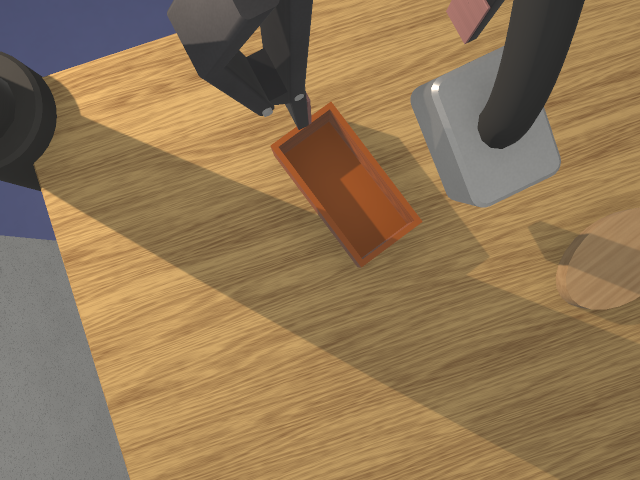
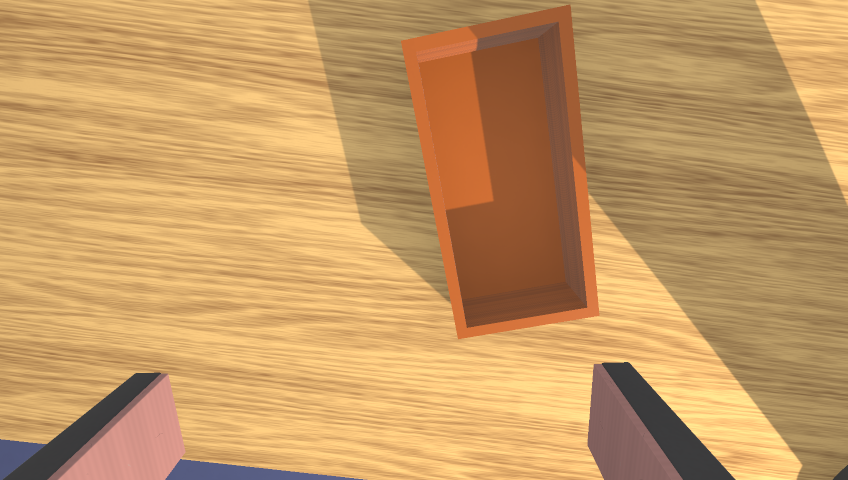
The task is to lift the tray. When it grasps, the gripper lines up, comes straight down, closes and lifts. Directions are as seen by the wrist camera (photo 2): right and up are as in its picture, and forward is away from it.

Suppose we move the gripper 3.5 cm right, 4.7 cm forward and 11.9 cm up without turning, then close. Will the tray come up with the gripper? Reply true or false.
false

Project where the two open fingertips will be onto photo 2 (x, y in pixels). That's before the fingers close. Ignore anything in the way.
(358, 13) and (639, 1)
